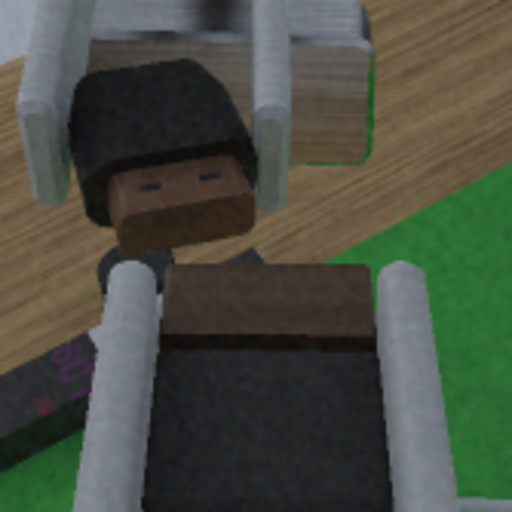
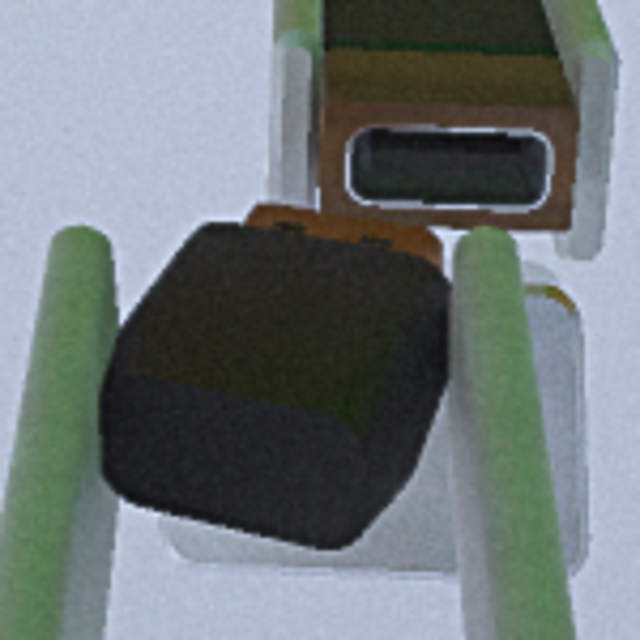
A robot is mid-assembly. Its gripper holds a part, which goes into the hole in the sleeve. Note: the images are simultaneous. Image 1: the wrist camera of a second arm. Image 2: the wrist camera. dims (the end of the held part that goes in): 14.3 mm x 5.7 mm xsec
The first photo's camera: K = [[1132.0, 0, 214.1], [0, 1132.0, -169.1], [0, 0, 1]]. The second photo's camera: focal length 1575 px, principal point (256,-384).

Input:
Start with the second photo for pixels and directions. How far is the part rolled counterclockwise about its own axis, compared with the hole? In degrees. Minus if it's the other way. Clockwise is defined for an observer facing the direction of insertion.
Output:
3

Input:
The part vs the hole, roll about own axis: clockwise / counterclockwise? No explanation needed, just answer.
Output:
Counterclockwise

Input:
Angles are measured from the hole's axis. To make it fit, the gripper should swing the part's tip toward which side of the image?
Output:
Left

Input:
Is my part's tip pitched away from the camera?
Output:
Yes.
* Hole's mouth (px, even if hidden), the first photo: (268,303)
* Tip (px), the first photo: (188,224)
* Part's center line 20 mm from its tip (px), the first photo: (148,115)
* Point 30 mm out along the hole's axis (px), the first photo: (268,94)
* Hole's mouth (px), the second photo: (448,167)
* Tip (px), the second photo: (345,250)
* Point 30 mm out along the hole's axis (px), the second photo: (500,469)
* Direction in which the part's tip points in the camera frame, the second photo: [0.32, -0.10, 0.94]
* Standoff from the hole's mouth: 8.1 mm
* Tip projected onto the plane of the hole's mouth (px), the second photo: (341,184)
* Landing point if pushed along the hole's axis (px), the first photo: (183,290)
